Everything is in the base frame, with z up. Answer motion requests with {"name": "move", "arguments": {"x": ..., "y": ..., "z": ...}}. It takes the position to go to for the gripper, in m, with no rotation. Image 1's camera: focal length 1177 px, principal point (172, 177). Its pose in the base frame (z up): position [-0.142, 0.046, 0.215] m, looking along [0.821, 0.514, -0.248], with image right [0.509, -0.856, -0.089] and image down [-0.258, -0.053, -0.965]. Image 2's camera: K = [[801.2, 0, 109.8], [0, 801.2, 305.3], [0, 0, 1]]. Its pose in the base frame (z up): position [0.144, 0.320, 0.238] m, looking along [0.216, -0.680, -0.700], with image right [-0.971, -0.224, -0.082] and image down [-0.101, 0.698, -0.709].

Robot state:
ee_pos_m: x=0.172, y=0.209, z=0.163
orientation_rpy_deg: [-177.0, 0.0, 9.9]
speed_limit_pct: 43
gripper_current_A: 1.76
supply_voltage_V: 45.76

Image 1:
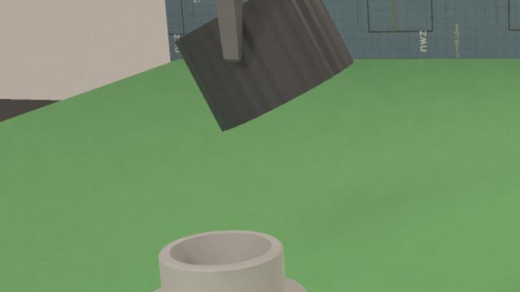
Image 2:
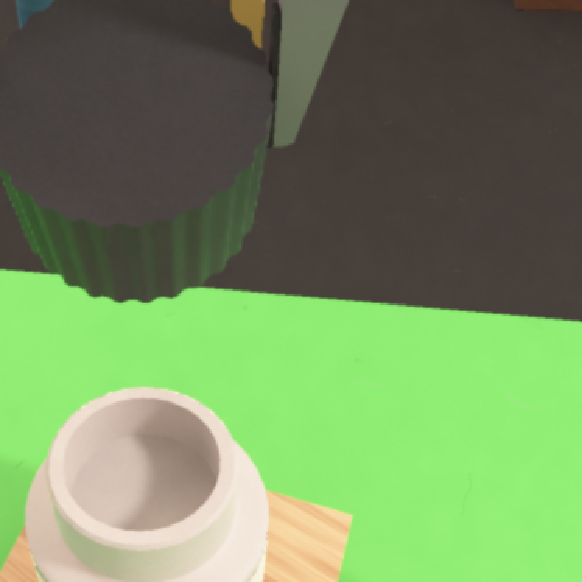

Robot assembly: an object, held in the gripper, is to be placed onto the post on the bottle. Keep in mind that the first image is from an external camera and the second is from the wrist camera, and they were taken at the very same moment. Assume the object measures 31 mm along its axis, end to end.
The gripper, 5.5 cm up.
{"name": "move", "arguments": {"x": 0.172, "y": 0.209, "z": 0.218}}

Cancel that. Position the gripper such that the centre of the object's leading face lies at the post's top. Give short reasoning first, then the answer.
Now at x=0.172, y=0.209, z=0.163
Move by x=-0.003, y=0.026, z=-0.050
x: 0.172 - 0.003 = 0.169
y: 0.209 + 0.026 = 0.235
z: 0.163 - 0.050 = 0.113
Answer: {"name": "move", "arguments": {"x": 0.169, "y": 0.235, "z": 0.113}}
